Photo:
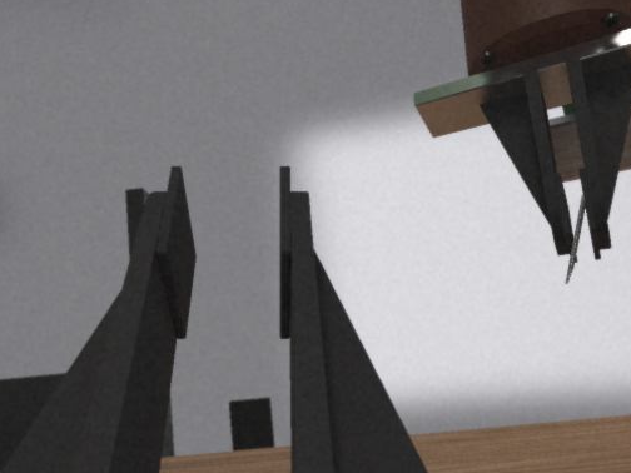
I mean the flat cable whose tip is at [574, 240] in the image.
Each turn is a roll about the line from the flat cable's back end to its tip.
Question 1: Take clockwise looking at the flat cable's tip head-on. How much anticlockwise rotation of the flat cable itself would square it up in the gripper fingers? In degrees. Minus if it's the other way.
19
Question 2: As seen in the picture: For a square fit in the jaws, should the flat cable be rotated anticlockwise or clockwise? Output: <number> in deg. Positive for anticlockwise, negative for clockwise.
19
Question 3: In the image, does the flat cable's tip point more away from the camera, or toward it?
toward
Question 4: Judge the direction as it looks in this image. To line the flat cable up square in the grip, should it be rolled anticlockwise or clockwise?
anticlockwise
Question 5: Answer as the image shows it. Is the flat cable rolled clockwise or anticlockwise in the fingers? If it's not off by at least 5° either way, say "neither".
clockwise
